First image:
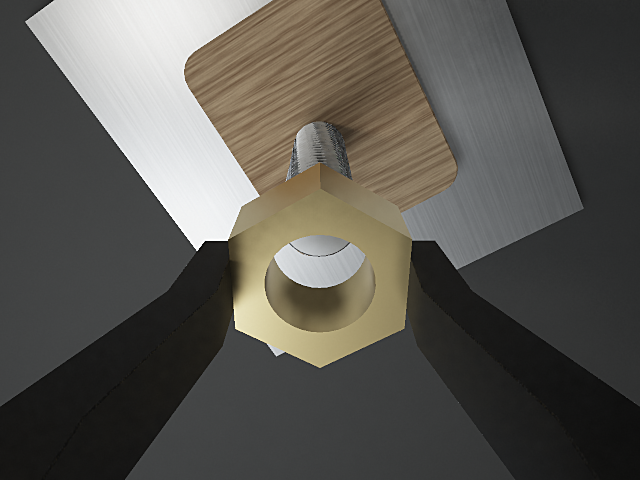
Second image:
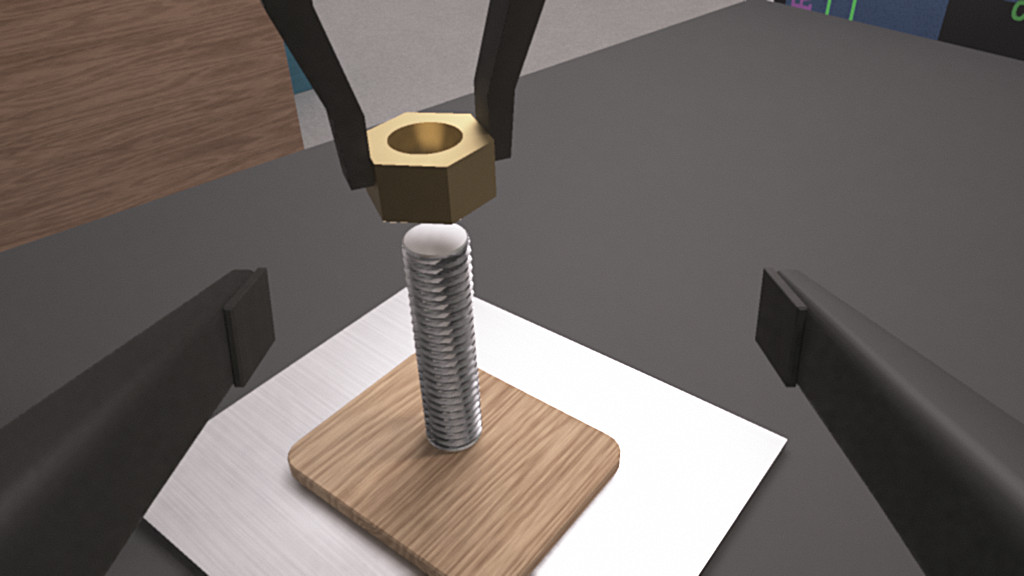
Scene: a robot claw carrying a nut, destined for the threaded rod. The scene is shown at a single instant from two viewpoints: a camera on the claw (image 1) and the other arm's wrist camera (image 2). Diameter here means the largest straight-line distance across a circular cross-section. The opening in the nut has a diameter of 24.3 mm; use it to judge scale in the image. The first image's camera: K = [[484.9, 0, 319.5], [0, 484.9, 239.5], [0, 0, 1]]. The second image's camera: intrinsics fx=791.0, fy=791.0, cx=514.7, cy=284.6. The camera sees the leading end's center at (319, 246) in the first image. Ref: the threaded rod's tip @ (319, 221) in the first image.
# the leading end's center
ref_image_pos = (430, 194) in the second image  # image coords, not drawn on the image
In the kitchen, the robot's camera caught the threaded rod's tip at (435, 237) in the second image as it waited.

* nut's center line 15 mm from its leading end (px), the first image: (320, 274)
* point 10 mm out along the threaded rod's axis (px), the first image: (319, 235)
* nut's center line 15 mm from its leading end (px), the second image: (426, 153)
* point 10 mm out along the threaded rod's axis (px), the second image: (432, 212)
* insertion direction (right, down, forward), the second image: [0.02, 0.81, 0.58]
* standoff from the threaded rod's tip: 17.1 mm
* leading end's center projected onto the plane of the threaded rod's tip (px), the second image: (435, 237)
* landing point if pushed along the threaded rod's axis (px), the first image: (319, 221)
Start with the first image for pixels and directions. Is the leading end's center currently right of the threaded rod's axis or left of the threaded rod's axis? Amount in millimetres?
0.1 mm right
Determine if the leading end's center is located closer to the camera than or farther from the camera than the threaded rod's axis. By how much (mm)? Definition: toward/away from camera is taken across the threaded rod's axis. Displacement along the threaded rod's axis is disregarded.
0.1 mm closer
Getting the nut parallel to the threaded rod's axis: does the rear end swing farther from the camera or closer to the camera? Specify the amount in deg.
0°
